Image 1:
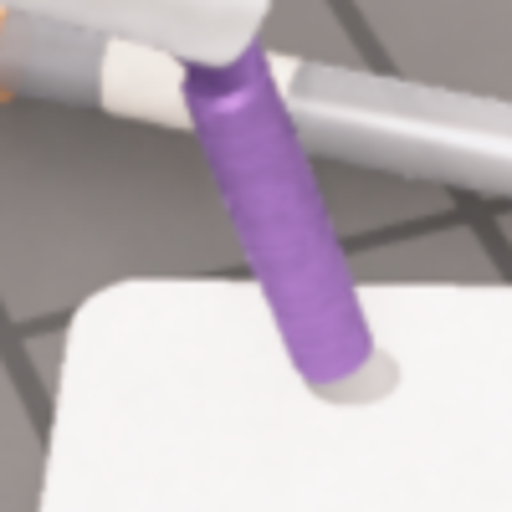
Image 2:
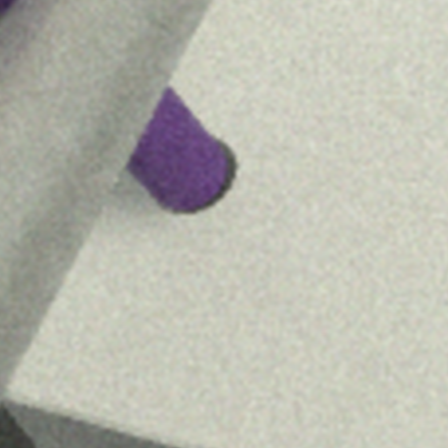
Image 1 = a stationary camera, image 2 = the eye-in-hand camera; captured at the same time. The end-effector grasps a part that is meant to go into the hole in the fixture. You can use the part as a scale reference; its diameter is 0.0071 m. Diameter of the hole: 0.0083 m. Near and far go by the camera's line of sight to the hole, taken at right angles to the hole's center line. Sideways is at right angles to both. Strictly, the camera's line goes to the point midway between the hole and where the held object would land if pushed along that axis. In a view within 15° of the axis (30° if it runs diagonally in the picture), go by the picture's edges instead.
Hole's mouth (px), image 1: (352, 374)
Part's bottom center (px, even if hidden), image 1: (333, 355)
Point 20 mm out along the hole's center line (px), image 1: (346, 181)
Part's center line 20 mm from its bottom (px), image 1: (268, 187)
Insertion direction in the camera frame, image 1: [0.01, 0.69, 0.73]
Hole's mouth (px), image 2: (192, 174)
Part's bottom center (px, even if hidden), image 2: (188, 172)
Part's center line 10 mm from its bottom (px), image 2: (159, 141)
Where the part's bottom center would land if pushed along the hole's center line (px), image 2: (197, 190)
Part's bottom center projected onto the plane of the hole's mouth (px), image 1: (334, 384)

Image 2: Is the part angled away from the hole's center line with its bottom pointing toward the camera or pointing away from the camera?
Away

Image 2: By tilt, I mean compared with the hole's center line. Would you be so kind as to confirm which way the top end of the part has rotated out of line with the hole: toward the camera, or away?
Toward

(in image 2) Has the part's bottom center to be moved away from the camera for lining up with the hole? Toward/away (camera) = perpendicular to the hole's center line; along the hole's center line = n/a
Yes

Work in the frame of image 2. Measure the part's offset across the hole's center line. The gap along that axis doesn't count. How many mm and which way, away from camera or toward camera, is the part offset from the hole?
1.8 mm toward the camera.
